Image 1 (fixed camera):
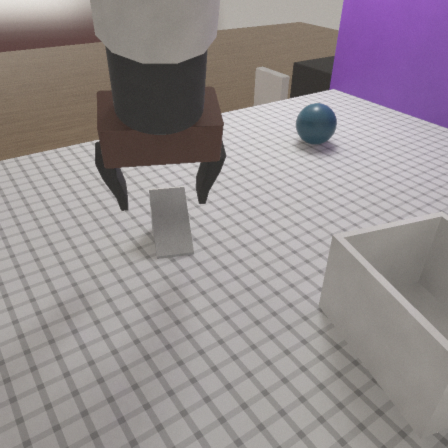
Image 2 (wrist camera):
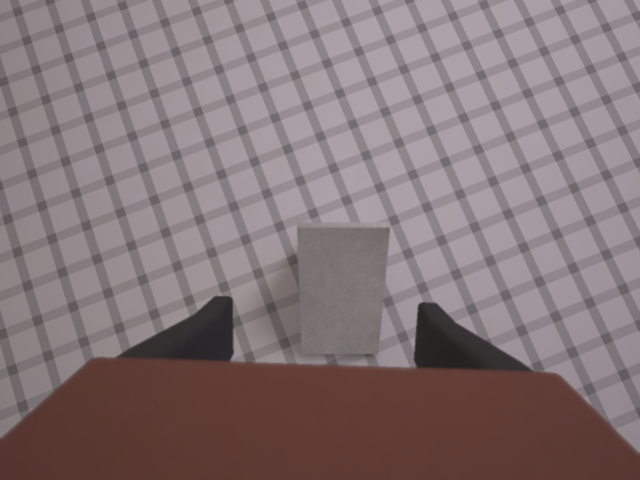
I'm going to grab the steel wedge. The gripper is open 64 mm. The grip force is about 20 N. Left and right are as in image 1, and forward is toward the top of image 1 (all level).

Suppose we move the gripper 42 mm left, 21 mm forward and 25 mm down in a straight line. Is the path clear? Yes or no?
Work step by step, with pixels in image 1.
Path of the gripper's tip: (163, 197) to (124, 208)
Height above the table: 59 mm to 34 mm
After 43 mm, a finger hits the steel wedge at (164, 194).
Answer: No
